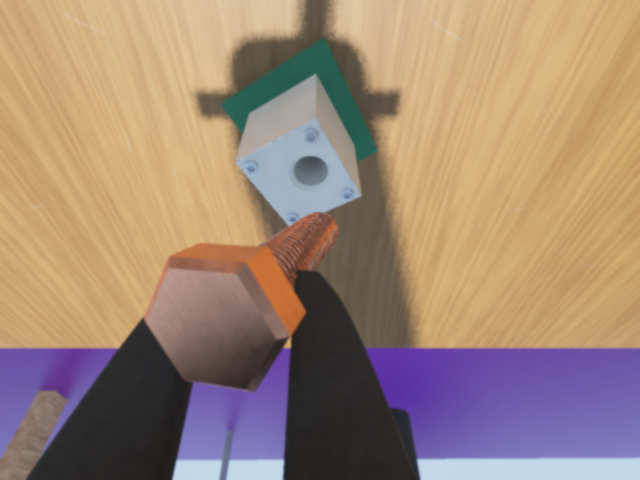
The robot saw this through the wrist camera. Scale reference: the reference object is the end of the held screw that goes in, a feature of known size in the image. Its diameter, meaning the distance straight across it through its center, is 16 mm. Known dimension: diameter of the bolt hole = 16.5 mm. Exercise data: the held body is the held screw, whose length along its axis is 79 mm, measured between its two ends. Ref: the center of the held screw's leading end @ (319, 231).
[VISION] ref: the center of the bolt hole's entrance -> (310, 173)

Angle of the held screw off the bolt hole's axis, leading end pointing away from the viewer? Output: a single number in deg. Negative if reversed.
30
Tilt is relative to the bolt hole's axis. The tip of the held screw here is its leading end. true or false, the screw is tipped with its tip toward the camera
false
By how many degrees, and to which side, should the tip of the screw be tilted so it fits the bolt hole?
15° to the left
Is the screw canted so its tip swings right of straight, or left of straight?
Right
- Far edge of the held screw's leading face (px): (316, 248)
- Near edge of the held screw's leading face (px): (322, 213)
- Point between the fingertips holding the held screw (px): (255, 275)
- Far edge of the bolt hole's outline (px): (310, 188)
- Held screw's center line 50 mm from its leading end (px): (271, 273)
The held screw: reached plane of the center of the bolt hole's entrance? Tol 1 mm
No
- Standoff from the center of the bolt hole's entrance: 38.2 mm
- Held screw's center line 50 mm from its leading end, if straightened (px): (320, 349)
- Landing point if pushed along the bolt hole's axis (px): (318, 175)
